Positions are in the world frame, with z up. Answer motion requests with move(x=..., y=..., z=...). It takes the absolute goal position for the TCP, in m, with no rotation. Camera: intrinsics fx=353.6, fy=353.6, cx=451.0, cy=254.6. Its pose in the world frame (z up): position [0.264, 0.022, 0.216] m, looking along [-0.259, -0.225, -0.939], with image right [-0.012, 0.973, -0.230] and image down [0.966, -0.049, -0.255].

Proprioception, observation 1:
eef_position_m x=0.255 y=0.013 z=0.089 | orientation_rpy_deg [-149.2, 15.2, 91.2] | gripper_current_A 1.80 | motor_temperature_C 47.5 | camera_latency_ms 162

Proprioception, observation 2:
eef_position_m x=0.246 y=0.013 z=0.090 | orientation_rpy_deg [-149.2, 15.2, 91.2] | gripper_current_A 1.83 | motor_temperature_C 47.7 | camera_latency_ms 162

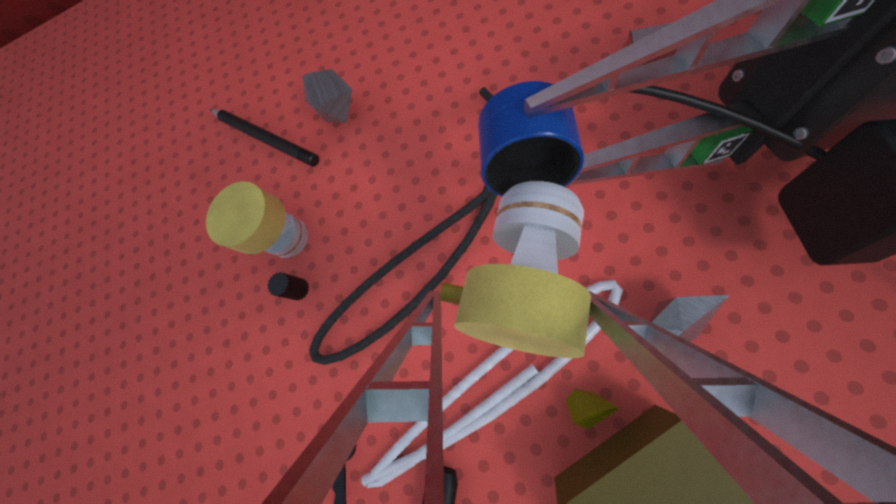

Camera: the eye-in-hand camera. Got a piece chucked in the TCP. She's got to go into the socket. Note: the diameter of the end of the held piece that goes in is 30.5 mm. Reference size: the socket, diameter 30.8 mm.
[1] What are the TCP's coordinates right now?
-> x=0.246 y=0.013 z=0.090
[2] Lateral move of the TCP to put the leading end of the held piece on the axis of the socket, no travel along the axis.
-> move(x=0.244, y=0.010, z=0.102)
